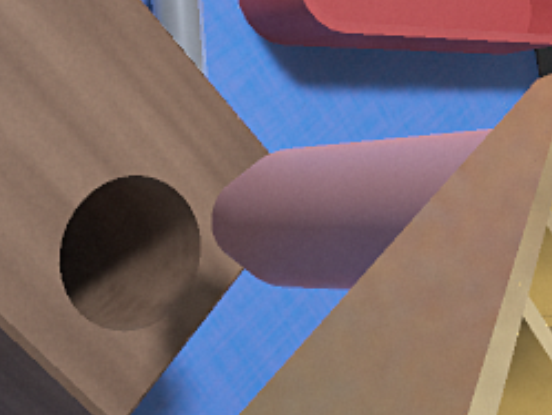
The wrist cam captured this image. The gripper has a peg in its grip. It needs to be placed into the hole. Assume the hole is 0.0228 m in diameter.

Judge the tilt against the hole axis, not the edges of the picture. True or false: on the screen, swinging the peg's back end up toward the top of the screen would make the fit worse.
False

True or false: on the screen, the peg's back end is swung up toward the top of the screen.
False

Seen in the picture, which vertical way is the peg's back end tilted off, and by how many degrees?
Down, 2°

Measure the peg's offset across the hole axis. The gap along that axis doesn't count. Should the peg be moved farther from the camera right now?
No

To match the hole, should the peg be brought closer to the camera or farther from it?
Closer

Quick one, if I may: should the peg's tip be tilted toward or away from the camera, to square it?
Toward

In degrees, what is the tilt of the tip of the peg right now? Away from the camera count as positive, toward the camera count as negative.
+6°

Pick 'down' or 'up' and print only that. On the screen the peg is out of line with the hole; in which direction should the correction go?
down
